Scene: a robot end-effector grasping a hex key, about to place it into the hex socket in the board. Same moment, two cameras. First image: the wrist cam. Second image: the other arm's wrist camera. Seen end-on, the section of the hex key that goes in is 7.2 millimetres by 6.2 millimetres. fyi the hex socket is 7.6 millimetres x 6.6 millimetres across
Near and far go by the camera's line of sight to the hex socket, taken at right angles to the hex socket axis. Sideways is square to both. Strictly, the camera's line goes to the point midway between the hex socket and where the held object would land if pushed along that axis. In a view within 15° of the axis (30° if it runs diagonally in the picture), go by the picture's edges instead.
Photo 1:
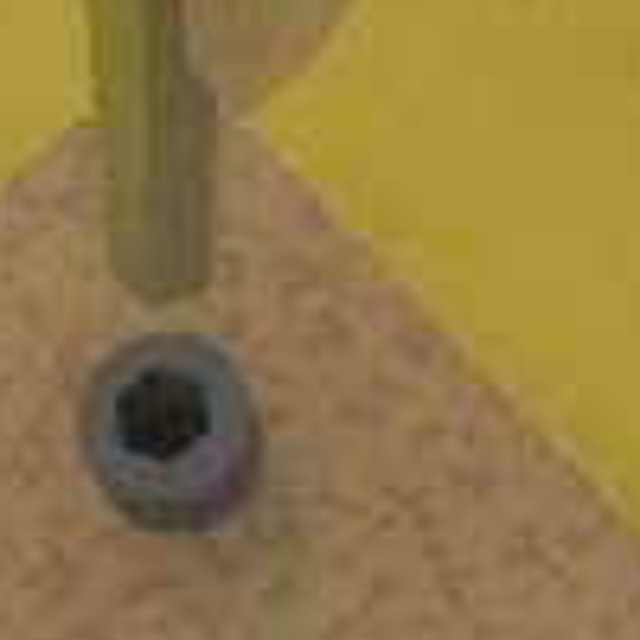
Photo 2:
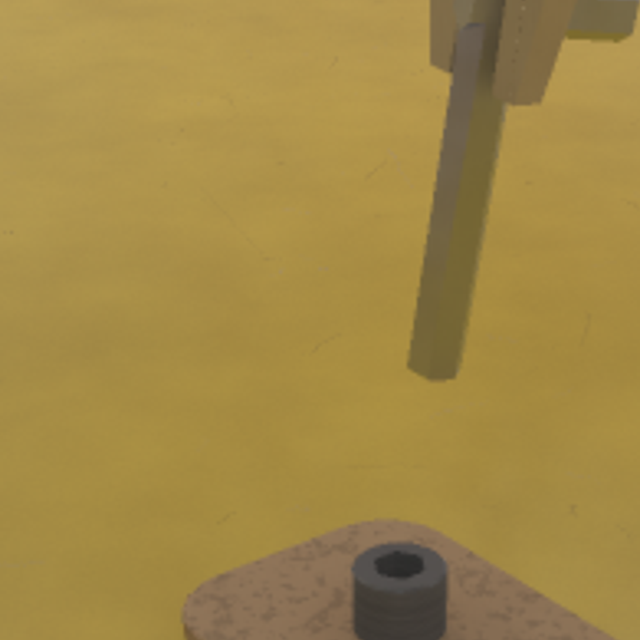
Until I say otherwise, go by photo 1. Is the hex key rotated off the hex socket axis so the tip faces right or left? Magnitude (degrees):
Left, 7°
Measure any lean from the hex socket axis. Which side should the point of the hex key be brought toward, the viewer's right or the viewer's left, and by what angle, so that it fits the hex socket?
The viewer's right, 7°
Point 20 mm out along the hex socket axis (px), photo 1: (117, 316)
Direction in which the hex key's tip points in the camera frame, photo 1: [0.03, 0.19, 0.98]
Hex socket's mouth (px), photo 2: (399, 565)
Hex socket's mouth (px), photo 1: (162, 413)
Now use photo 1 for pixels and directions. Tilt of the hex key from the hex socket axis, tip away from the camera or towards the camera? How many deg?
Away, 5°
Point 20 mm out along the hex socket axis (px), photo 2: (399, 430)
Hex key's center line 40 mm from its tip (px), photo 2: (487, 45)
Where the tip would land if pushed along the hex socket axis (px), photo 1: (221, 403)
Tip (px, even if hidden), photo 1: (165, 256)
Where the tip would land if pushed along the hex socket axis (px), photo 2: (431, 563)
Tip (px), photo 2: (433, 370)
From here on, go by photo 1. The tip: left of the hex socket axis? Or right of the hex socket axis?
Right
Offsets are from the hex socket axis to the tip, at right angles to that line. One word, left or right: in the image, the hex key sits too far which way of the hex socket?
right
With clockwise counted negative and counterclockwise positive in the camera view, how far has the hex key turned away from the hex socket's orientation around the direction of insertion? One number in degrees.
-22°
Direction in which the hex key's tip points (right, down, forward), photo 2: [-0.14, 0.82, 0.56]
